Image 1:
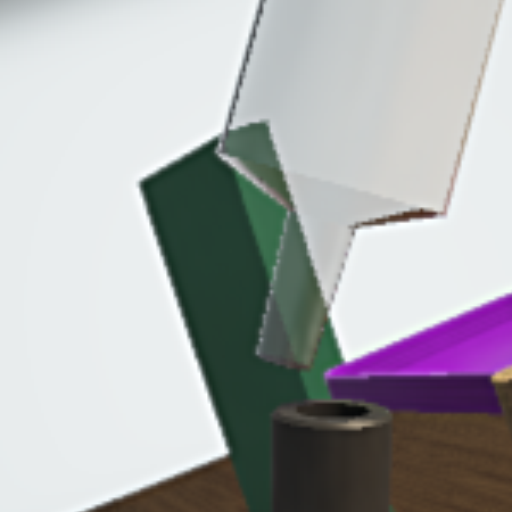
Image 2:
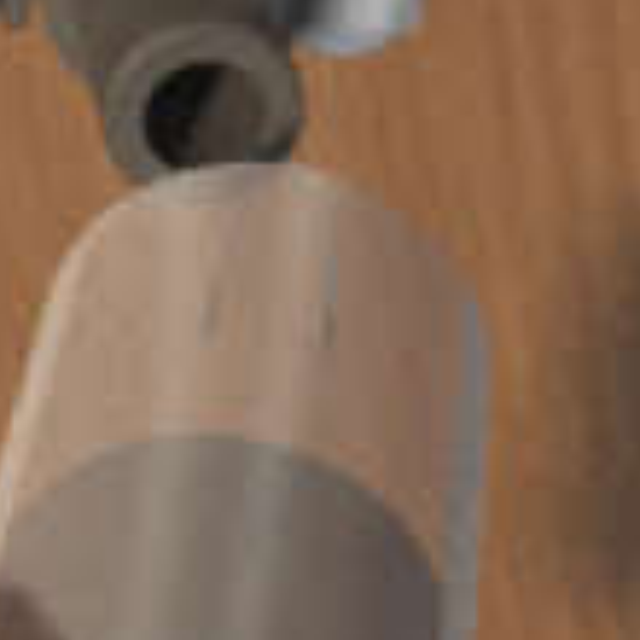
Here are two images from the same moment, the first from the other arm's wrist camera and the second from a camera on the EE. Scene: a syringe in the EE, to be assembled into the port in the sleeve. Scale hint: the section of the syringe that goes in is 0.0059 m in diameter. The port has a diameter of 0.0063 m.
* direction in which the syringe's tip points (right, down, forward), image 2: [0.14, -0.49, 0.86]
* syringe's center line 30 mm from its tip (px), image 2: (231, 541)
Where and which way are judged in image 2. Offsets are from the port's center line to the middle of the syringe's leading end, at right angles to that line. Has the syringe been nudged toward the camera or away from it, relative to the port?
Away from it
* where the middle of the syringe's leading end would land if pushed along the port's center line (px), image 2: (279, 171)
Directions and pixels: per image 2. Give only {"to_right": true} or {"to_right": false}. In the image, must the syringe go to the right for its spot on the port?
{"to_right": false}
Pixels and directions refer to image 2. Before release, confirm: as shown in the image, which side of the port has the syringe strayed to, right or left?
Right
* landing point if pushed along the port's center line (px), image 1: (283, 403)
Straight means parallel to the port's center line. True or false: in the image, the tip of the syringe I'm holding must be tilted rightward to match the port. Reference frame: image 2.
False
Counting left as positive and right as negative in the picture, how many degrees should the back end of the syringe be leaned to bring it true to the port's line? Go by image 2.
-13°
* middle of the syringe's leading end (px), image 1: (283, 362)
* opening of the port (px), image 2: (204, 118)
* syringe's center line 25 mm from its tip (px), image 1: (361, 75)
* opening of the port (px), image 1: (332, 410)
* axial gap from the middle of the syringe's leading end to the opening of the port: 4 mm
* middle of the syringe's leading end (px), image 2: (290, 204)
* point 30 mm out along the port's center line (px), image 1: (339, 44)
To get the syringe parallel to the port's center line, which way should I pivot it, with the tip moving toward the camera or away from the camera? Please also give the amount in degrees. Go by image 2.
toward, 5 degrees
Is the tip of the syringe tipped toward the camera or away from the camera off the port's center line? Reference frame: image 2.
away
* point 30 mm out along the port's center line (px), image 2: (308, 443)
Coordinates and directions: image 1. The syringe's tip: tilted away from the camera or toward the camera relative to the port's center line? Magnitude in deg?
toward, 1 degree
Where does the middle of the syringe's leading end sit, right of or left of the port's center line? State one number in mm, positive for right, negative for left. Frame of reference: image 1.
-4
